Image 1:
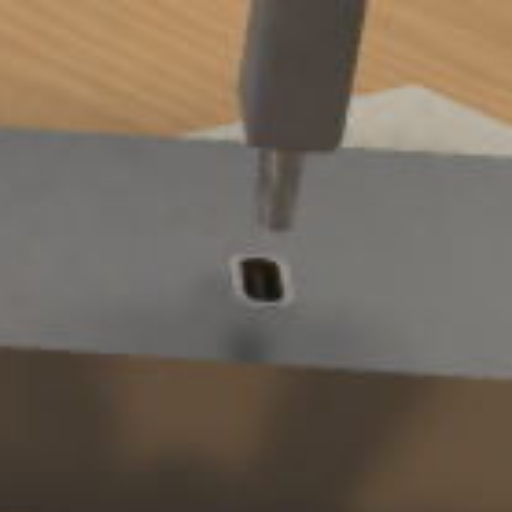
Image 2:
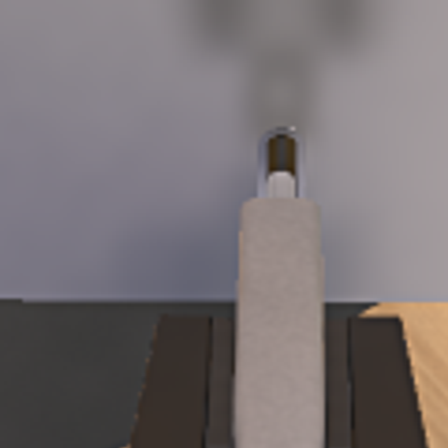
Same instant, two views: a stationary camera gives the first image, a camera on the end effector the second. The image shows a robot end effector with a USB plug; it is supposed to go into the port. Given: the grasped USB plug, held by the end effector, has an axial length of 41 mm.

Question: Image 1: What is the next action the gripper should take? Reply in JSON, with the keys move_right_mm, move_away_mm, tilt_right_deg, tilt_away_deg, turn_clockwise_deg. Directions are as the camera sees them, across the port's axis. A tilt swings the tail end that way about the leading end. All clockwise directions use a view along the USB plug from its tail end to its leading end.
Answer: {"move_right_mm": 0.0, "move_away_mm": 0.1, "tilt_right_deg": 0, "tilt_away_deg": 0, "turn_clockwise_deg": 0}
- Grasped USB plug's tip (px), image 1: (272, 211)
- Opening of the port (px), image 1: (261, 280)
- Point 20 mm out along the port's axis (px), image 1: (305, 22)
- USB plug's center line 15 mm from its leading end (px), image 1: (305, 15)
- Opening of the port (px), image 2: (281, 172)
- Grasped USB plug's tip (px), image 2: (280, 206)
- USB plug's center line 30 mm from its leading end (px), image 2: (279, 428)
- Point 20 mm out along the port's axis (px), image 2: (280, 304)
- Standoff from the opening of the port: 5 mm
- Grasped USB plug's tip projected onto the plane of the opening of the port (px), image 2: (281, 173)
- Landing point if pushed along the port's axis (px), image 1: (261, 280)
